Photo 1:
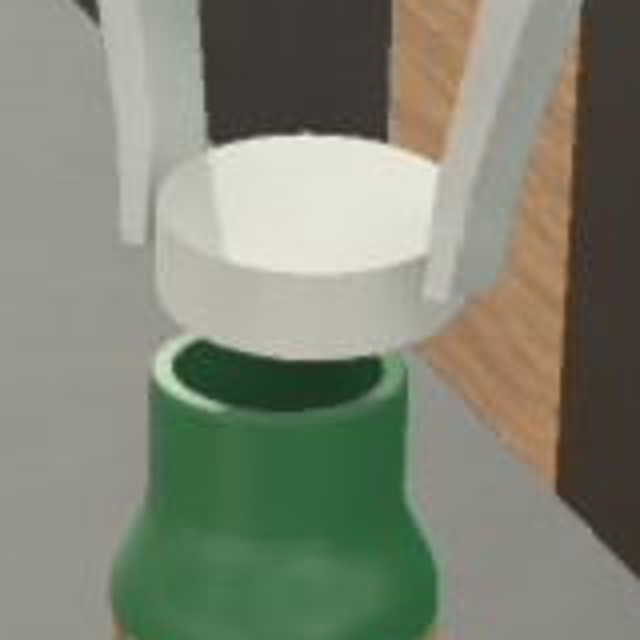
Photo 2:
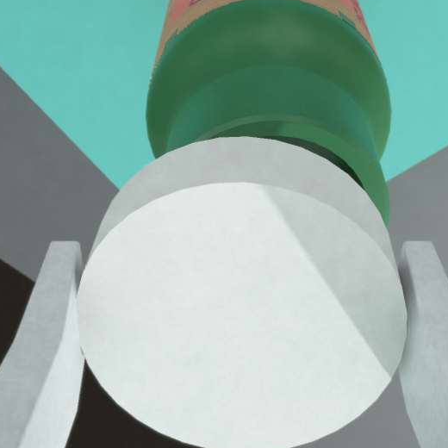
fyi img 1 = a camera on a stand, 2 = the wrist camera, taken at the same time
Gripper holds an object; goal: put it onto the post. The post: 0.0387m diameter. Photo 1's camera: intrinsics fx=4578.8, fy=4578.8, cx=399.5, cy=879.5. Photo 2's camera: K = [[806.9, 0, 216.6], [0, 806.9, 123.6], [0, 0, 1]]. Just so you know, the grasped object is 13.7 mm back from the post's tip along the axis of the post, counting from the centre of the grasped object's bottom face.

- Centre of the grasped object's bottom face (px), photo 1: (310,288)
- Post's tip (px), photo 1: (278,367)
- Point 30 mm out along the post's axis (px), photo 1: (282,176)
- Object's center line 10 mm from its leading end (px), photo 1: (311,226)
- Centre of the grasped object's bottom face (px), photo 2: (242,270)
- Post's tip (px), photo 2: (273,218)
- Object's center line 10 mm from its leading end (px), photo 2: (240,310)
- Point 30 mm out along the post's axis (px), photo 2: (280,348)
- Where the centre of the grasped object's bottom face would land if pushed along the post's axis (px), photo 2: (242,217)
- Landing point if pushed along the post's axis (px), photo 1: (308,375)
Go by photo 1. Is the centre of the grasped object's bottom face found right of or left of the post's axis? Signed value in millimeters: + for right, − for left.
4.5
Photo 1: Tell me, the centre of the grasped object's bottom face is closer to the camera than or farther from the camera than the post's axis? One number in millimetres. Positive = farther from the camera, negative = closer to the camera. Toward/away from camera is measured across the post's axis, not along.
-2.4
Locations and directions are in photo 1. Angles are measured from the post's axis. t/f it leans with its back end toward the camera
true
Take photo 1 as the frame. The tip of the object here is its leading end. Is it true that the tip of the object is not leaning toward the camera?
Yes
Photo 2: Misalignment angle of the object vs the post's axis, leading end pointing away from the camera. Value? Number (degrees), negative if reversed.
4
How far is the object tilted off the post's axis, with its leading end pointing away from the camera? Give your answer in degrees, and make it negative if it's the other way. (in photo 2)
4
